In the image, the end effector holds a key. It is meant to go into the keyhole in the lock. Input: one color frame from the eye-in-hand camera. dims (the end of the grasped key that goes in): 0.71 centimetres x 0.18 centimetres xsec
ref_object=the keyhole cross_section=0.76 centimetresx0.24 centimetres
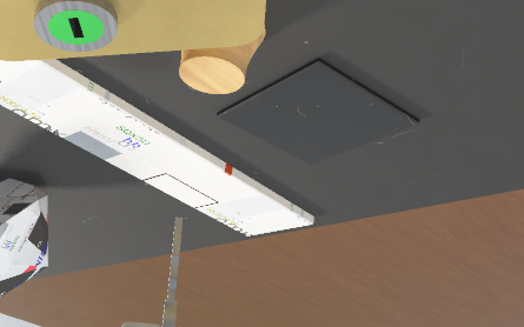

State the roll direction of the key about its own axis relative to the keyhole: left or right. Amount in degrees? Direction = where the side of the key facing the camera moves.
Right, 6°

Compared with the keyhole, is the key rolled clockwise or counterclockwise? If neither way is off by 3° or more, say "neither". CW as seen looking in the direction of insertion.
Clockwise

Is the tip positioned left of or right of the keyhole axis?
Right

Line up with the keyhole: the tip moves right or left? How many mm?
Left, 24.3 mm

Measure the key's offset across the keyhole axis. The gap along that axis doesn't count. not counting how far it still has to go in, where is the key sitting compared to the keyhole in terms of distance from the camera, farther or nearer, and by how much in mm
farther, 27.6 mm

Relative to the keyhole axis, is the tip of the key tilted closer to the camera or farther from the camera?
Closer

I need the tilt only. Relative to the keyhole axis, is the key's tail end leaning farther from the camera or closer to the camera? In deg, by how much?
Farther, 6°

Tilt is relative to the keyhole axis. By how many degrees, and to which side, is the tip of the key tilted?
8° to the right

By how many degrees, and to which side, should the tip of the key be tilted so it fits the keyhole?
8° to the left
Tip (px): (179, 218)
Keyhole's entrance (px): (76, 27)
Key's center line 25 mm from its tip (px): (169, 317)
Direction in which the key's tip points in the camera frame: [0.09, -0.94, 0.33]
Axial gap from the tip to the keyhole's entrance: 37.9 mm
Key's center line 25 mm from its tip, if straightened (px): (183, 316)
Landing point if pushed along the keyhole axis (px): (173, 90)
